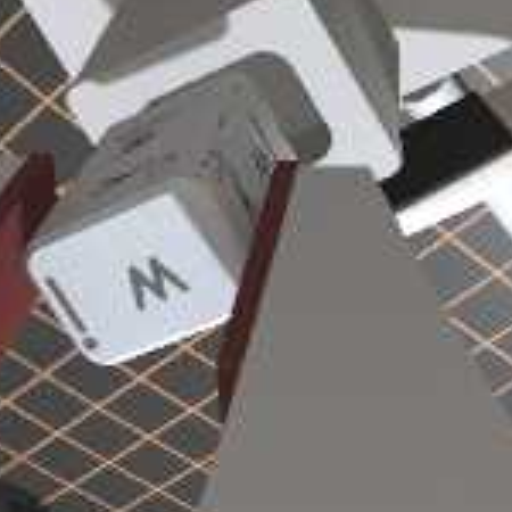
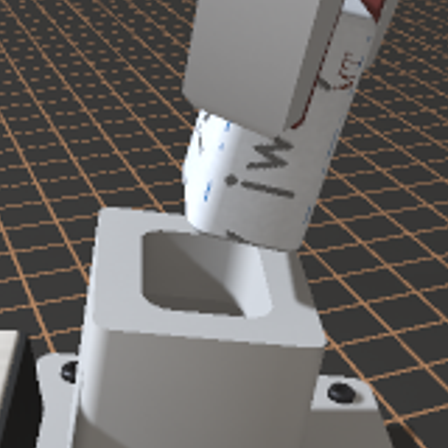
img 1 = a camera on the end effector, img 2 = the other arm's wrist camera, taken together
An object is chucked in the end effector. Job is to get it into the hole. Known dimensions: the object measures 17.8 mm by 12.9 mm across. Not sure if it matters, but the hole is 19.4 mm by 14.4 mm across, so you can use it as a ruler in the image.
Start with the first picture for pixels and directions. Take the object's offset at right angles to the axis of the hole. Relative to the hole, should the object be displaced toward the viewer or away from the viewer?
Away from the viewer

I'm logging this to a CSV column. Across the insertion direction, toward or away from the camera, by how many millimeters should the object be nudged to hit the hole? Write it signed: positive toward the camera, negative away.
-1.1

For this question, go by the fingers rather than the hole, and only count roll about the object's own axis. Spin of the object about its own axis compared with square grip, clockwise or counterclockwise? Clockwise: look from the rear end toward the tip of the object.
counterclockwise

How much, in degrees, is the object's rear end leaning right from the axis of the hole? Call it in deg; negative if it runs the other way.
-3

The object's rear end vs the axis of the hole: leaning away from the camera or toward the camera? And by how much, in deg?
toward, 6°

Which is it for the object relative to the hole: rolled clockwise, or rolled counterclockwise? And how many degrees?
0°
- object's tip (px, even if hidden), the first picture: [199, 151]
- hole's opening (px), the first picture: [231, 132]
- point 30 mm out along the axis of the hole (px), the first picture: [187, 299]
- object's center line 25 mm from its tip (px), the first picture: [144, 268]
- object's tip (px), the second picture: [237, 210]
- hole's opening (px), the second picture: [204, 271]
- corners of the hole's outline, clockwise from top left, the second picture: [140, 227], [256, 240], [276, 320], [142, 307]
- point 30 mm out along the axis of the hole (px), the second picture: [250, 18]
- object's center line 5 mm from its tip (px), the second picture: [250, 171]
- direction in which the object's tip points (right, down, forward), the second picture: [-0.31, 0.89, 0.34]
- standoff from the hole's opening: 7.6 mm
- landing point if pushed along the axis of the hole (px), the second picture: [226, 268]
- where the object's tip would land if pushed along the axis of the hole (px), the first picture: [209, 116]

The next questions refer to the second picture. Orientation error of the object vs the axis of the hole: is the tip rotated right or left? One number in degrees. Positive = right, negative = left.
-6

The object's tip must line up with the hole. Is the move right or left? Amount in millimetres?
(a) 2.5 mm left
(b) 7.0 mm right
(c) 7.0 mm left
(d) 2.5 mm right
a

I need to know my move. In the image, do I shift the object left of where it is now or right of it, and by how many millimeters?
Left of it, 2.5 mm
